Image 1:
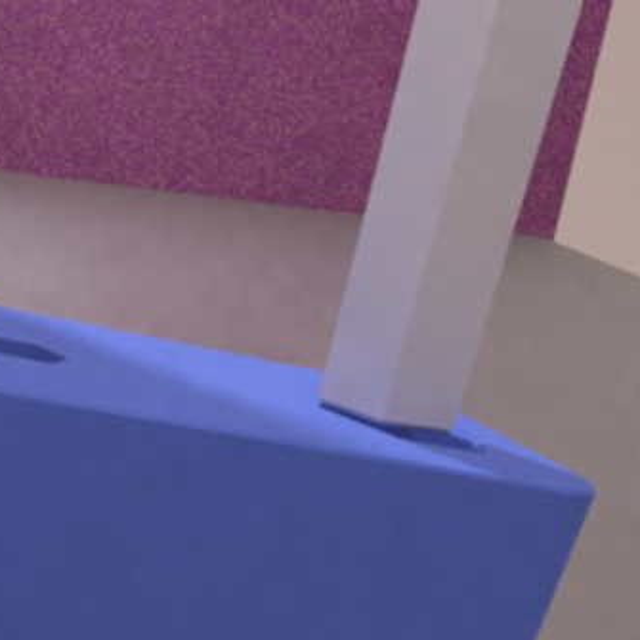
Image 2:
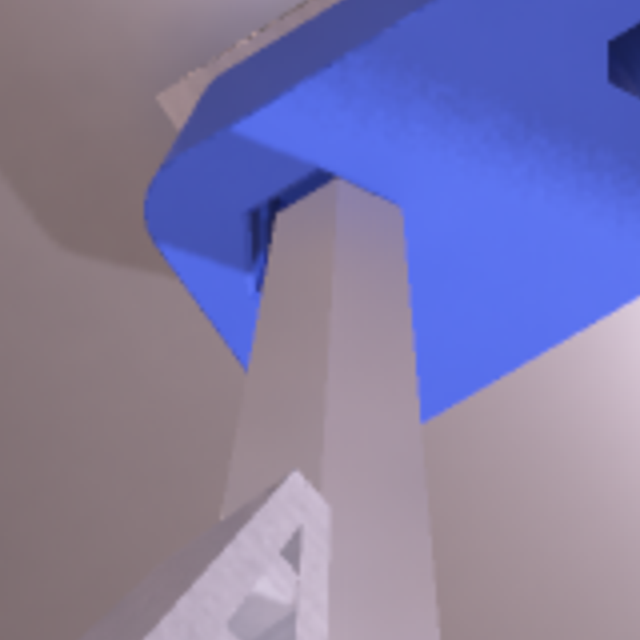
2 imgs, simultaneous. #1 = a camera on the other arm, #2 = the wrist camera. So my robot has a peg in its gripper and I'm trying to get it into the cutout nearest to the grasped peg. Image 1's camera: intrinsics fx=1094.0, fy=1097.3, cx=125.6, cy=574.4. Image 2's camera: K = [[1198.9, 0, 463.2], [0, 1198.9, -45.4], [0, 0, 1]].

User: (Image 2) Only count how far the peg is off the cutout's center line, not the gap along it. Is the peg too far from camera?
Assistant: No
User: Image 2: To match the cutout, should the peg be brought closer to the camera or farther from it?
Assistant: Farther
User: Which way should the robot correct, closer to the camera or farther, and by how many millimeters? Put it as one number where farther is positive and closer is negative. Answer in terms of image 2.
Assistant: +2 mm
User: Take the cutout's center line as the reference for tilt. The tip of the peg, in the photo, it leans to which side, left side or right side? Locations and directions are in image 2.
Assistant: left
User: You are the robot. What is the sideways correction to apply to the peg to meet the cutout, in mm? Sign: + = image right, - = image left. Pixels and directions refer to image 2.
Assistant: -2 mm
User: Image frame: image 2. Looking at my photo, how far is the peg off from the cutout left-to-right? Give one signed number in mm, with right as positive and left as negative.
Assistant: +2 mm
